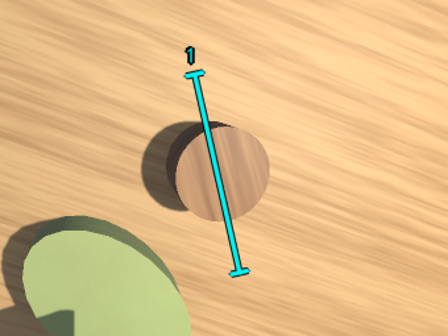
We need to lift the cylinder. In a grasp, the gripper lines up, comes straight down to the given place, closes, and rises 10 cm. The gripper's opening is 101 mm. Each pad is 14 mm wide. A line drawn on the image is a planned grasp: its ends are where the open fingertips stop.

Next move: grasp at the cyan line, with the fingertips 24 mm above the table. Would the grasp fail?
No
